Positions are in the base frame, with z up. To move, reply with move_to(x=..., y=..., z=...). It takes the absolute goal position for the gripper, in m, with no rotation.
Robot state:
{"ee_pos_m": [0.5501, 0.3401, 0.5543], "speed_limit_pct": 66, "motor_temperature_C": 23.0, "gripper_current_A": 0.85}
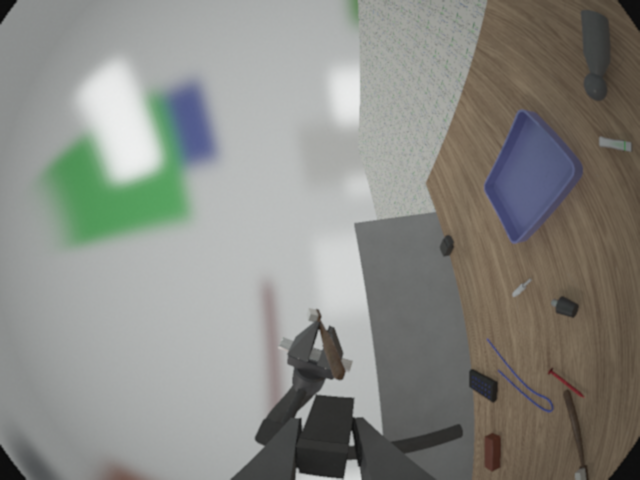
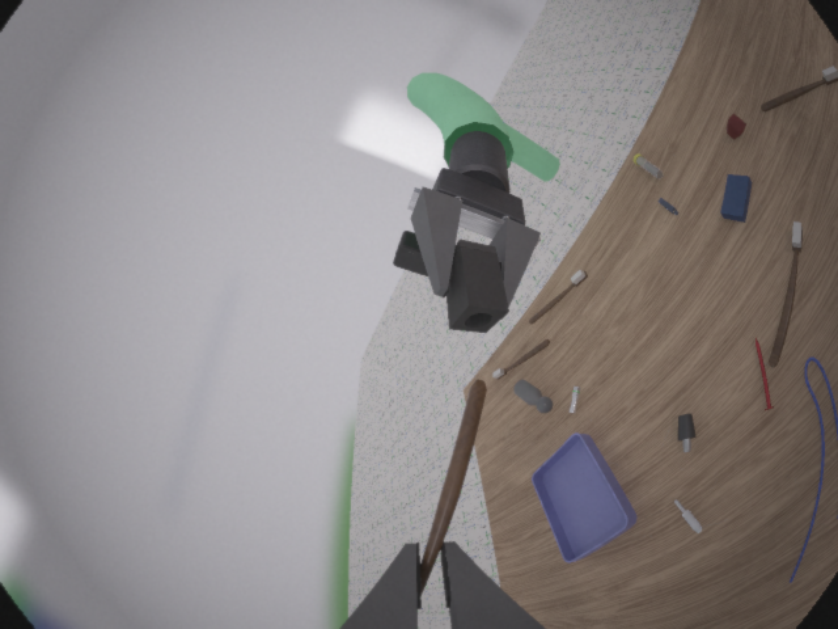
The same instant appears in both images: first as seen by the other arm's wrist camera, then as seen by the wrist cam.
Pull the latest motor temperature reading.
23.0 C
